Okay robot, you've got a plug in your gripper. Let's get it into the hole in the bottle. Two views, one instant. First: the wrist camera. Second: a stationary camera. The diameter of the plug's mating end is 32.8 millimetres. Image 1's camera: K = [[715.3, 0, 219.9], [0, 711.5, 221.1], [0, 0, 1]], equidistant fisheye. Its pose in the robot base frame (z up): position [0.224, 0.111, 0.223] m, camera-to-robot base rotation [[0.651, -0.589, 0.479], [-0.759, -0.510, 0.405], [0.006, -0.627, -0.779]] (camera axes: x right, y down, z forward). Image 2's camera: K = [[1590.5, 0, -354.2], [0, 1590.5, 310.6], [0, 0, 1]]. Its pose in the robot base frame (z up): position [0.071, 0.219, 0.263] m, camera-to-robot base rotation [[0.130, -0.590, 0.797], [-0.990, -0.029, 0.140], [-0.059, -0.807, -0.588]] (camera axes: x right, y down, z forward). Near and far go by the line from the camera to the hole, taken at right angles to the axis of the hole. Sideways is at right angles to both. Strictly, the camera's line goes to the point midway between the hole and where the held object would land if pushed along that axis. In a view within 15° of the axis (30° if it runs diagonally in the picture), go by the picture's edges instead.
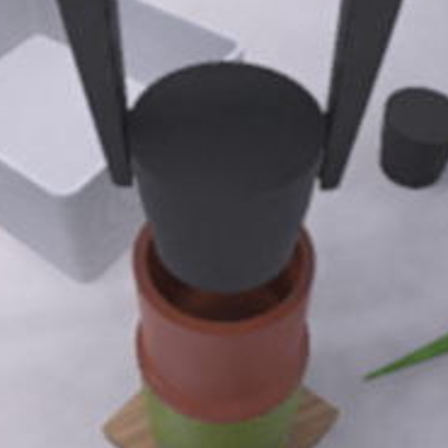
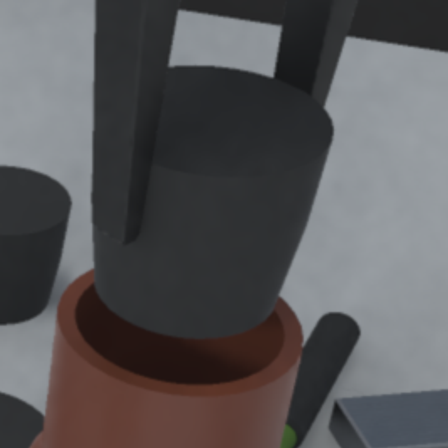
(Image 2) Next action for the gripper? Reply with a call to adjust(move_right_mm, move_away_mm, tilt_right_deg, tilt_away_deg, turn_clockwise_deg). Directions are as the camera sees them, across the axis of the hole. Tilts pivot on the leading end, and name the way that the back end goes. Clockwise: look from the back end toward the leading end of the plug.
adjust(0.0, -0.2, 0, 0, 0)
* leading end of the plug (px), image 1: [225, 234]
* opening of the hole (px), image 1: [224, 255]
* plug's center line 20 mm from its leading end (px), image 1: [226, 167]
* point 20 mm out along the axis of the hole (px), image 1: [225, 194]
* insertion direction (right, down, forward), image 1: [-0.01, 0.63, 0.78]
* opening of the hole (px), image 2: [178, 322]
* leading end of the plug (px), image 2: [183, 286]
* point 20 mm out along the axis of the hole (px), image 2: [195, 221]
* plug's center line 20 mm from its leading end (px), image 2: [201, 182]
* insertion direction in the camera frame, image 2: [0.06, 0.81, 0.59]
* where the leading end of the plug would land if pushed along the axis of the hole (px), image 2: [177, 321]
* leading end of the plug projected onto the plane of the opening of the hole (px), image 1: [224, 255]
